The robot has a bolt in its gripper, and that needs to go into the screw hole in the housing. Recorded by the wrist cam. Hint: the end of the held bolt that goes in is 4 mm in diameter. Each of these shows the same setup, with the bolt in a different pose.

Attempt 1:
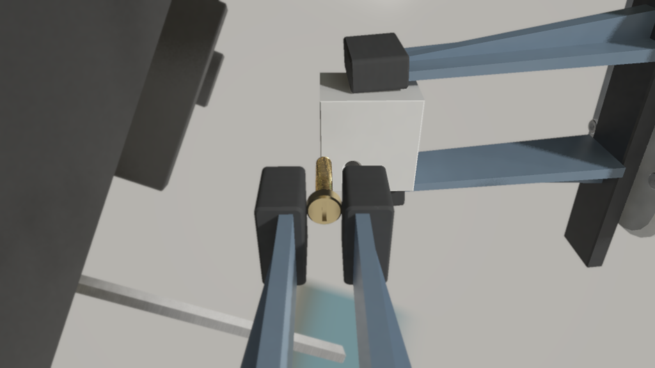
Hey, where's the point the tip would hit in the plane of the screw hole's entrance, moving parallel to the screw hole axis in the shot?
(323, 148)

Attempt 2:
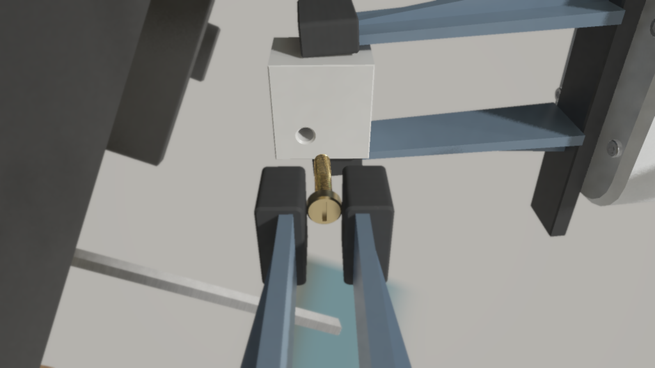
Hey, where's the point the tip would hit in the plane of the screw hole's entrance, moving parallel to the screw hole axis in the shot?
(321, 136)

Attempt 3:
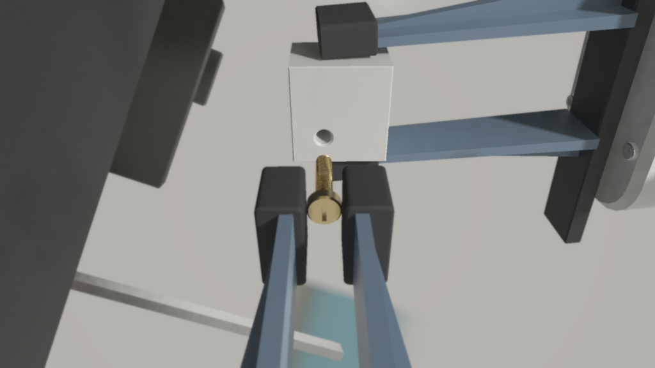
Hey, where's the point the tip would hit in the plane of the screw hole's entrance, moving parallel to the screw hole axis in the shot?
(323, 137)

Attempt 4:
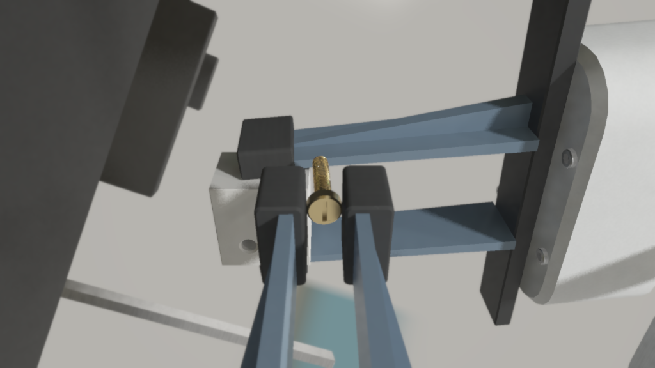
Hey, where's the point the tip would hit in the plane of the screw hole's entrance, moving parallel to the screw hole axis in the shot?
(320, 161)

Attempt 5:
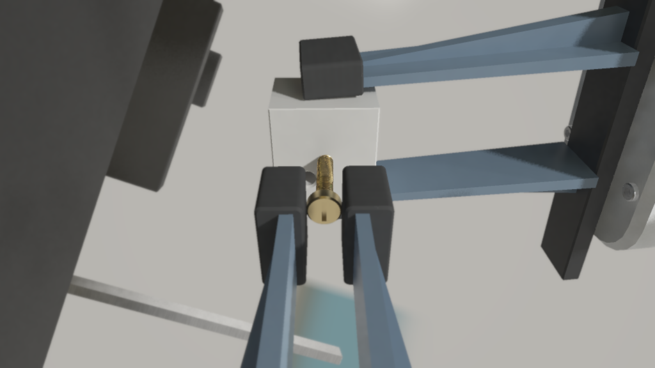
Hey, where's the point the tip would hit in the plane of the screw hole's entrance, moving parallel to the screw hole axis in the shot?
(325, 160)

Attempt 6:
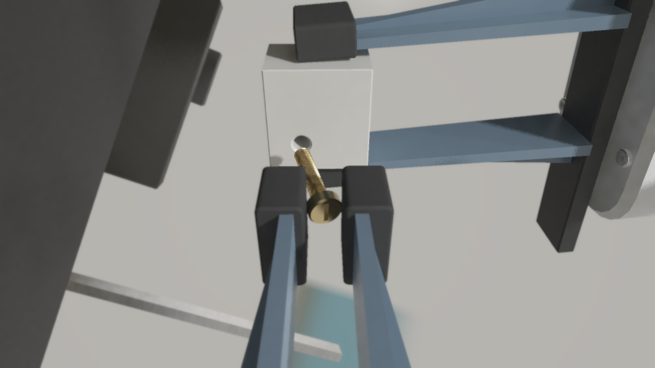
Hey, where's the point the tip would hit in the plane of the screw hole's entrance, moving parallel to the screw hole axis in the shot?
(302, 140)

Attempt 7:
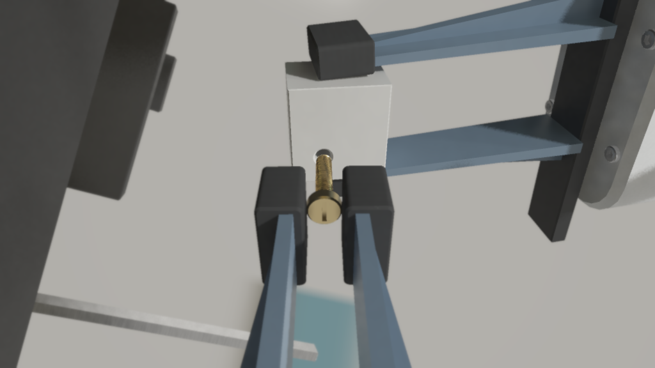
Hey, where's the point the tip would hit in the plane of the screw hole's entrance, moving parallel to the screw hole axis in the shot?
(320, 143)

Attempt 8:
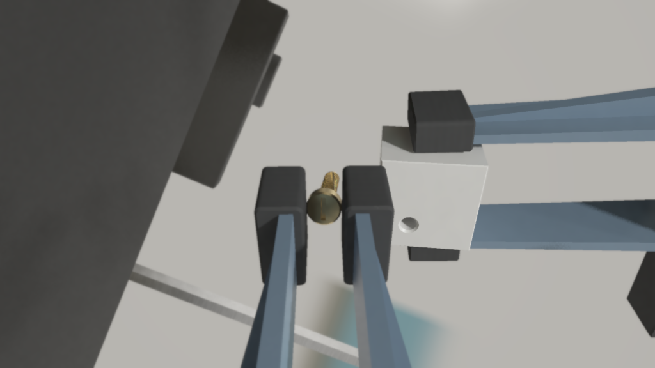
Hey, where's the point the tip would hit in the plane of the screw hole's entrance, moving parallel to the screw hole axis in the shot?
(332, 174)
